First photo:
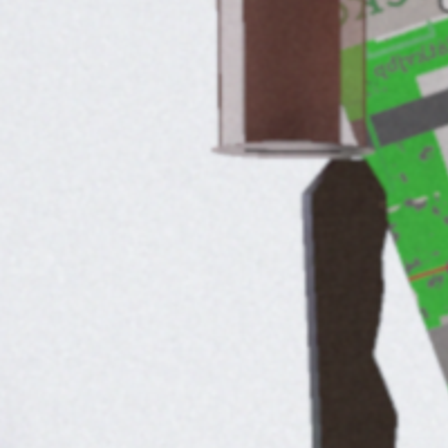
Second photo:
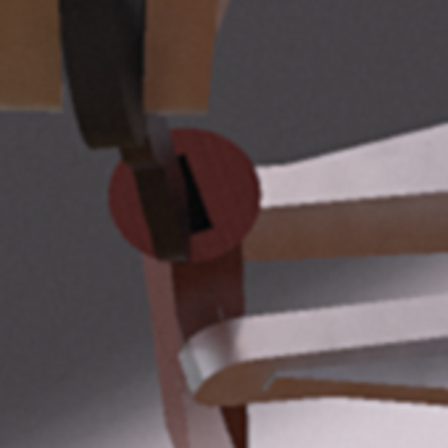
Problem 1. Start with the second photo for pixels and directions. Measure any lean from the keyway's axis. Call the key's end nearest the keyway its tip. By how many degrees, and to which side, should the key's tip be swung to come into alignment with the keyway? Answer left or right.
5.2 degrees, left
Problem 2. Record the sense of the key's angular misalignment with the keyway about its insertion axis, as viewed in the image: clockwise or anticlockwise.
clockwise
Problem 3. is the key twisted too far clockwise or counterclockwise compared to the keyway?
clockwise
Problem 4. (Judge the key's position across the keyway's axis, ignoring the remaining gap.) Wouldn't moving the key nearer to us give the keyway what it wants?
No
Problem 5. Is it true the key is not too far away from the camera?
Yes
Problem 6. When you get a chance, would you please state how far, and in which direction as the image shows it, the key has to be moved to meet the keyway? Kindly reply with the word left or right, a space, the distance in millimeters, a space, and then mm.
right 1 mm
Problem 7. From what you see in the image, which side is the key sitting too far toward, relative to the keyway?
The left
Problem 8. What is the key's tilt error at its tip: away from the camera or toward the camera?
The tip is off by 3.4° away from the camera.
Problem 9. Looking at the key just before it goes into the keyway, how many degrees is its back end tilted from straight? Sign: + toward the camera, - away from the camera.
+3.4°
